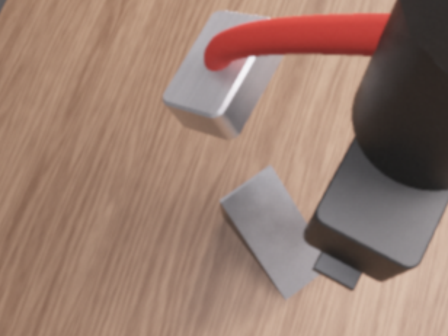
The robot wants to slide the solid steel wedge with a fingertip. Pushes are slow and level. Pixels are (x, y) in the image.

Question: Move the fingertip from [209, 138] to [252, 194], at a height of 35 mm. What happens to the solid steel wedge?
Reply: It slides along with almost no turn.

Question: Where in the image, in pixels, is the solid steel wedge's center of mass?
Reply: [267, 223]

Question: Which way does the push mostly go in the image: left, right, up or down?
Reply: down
